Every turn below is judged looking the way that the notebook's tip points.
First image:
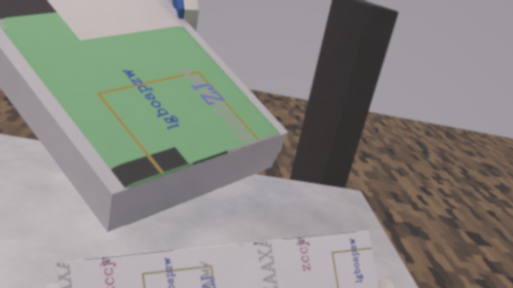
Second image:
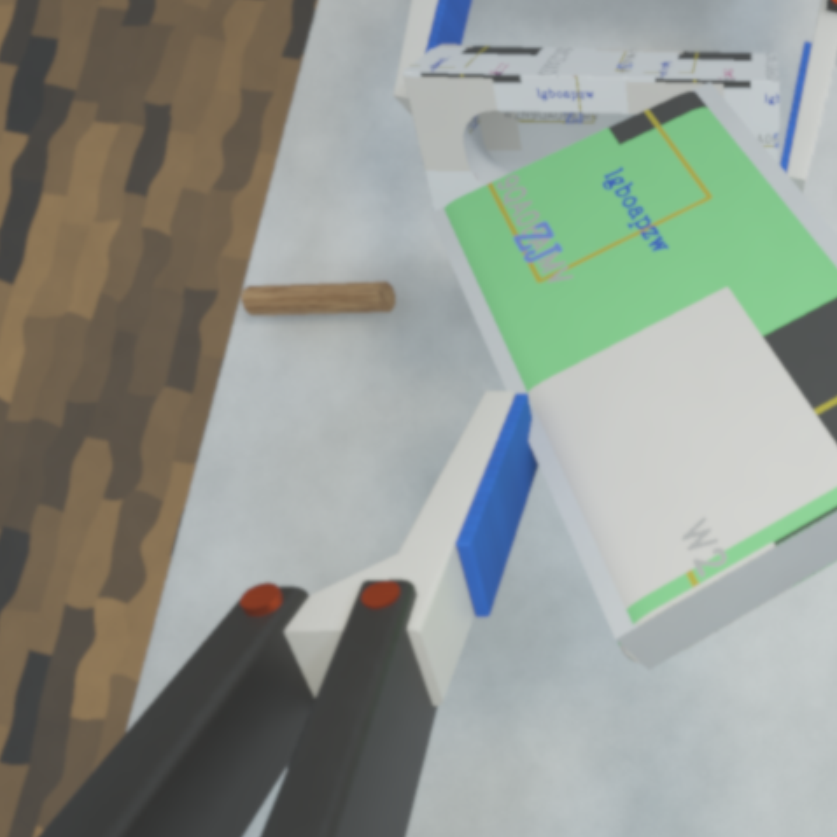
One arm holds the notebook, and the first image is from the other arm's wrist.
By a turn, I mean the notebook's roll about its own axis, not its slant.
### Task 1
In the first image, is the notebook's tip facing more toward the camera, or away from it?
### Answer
Toward
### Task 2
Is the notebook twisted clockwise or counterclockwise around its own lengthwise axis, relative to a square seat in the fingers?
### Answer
Counterclockwise
